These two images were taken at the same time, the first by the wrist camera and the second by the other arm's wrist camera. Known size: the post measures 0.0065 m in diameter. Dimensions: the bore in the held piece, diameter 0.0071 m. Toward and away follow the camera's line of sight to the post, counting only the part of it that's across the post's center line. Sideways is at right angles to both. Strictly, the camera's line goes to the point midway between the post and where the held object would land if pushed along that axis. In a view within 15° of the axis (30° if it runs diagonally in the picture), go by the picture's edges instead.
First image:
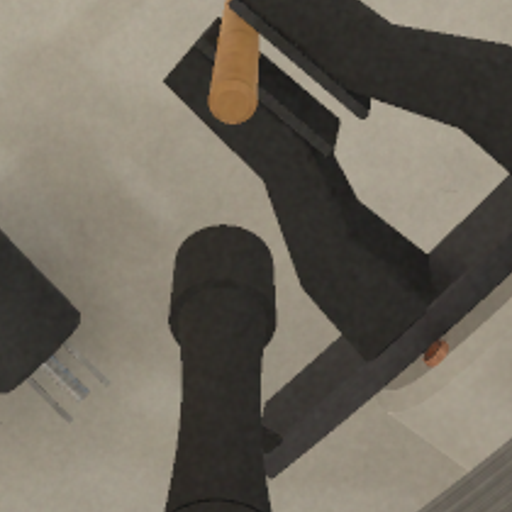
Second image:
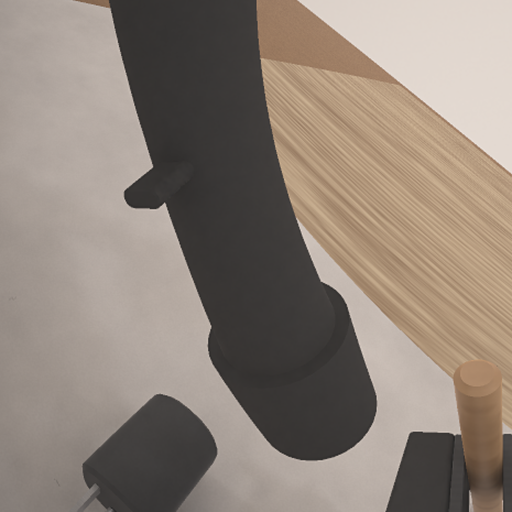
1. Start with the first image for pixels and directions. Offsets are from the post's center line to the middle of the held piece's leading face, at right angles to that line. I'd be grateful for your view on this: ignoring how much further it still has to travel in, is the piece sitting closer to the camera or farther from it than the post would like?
farther

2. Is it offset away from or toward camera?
Away

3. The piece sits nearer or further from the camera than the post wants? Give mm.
Further, 20.4 mm.

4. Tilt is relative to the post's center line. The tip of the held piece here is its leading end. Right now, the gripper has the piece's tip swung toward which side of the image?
Left

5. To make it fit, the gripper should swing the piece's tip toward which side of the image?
Right

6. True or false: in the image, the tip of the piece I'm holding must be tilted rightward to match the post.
True
